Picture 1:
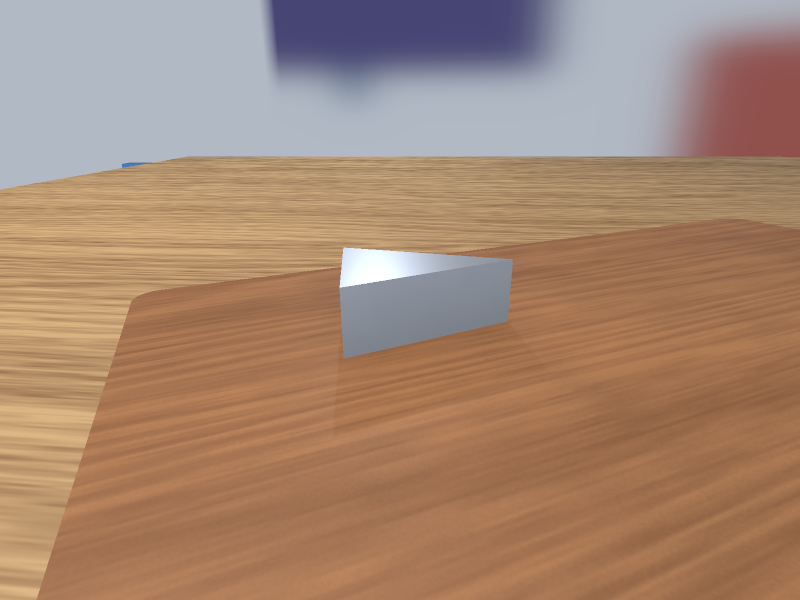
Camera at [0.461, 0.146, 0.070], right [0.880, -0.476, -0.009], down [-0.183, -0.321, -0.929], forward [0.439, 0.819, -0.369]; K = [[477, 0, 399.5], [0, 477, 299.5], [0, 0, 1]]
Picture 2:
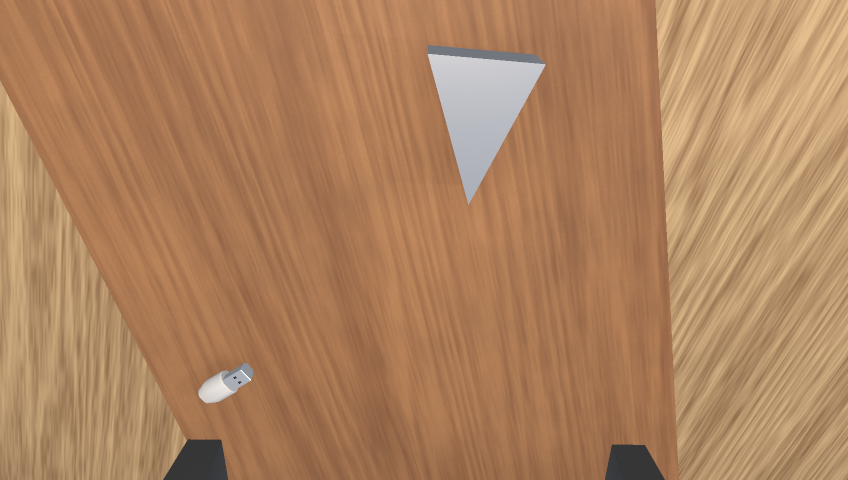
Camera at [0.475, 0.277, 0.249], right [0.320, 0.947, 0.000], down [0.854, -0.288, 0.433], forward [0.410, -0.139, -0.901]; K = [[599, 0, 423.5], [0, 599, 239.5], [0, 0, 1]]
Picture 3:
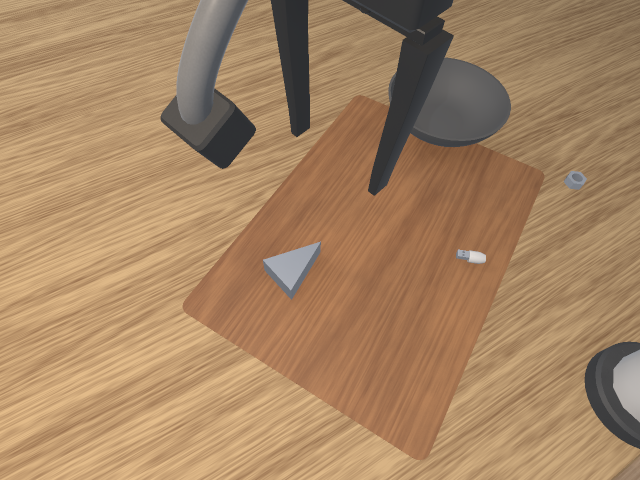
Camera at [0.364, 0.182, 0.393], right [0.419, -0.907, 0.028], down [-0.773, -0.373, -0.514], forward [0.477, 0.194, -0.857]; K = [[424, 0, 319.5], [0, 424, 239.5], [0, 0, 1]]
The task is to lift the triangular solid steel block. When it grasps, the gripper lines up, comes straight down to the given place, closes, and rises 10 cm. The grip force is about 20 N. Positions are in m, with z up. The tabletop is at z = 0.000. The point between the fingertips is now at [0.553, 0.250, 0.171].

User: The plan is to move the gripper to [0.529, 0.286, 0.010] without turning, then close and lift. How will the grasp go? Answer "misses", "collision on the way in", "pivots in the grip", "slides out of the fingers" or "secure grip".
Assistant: secure grip

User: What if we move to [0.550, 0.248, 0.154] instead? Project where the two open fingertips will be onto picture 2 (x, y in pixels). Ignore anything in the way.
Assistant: [239, 392] and [573, 396]

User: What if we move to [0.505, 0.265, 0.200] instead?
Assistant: [57, 321] and [755, 330]
